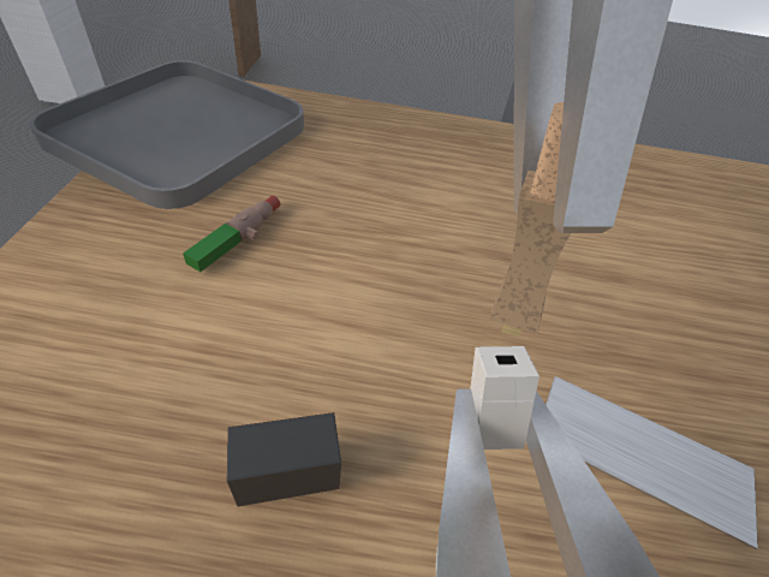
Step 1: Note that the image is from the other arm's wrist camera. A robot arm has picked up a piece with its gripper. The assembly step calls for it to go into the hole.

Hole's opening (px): (506, 359)
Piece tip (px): (511, 330)
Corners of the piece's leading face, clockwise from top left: (504, 322), (521, 327), (519, 337), (501, 332)
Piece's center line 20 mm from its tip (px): (531, 264)
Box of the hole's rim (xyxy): [494, 355, 517, 364]
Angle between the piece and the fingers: 31°
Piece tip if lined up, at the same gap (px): (511, 329)
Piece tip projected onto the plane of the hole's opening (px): (506, 360)
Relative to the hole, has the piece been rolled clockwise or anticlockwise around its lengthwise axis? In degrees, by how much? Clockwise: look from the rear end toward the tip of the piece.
Unclear from this view: probably between 29° clockwise and 1° clockwise. A closer look or another angle would help.
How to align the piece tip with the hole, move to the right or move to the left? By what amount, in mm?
0 mm
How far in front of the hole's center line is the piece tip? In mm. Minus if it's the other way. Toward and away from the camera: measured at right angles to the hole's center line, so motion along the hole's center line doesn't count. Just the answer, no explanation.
0
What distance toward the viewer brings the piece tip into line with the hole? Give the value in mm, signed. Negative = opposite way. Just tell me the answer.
0
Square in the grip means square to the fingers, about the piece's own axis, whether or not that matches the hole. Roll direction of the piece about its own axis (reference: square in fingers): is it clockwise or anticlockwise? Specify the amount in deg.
Hard to tell from this view: probably between 44° clockwise and 16° clockwise. A closer look or another angle would help.
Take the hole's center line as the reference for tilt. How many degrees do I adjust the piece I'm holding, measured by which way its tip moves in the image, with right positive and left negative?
5°
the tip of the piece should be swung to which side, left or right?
right
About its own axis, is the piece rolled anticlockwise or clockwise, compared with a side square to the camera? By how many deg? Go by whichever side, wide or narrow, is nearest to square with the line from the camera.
Unclear from this view: somewhere between 16° clockwise and 12° anticlockwise. A closer look or another angle would help.
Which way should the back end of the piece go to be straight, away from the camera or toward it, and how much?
Away from the camera, 16 degrees.
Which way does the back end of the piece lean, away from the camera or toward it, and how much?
Toward the camera, 16 degrees.
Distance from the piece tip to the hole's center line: 0 mm
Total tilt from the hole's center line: 17°
